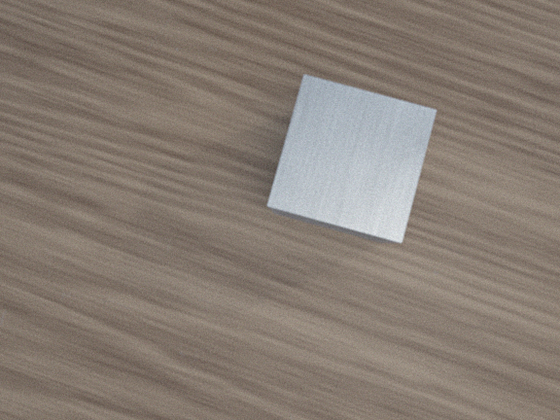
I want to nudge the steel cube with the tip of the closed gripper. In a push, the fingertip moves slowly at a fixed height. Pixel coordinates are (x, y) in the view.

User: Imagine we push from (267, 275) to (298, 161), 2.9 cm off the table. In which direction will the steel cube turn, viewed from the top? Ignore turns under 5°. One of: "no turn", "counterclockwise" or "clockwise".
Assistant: clockwise
